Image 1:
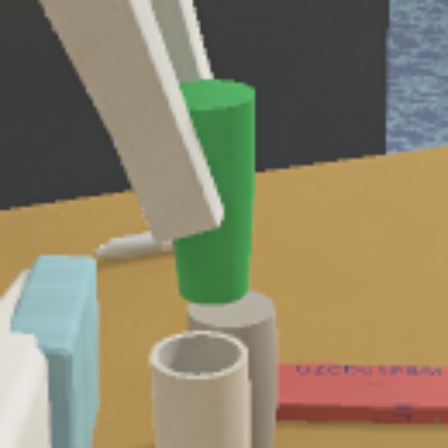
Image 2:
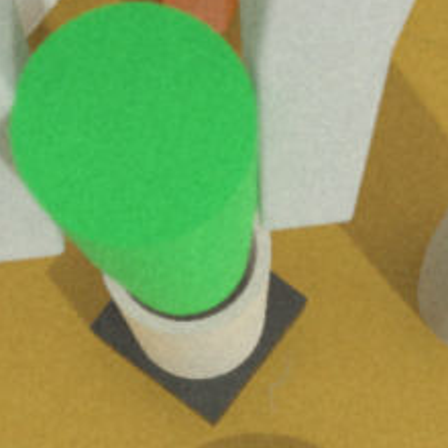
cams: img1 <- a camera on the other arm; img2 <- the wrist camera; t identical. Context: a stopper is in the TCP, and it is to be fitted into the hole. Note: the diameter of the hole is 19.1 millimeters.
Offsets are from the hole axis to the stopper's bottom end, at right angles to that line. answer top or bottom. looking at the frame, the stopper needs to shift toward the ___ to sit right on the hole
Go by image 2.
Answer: top

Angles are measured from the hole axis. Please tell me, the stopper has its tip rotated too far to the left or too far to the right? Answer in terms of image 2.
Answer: Too far to the right.
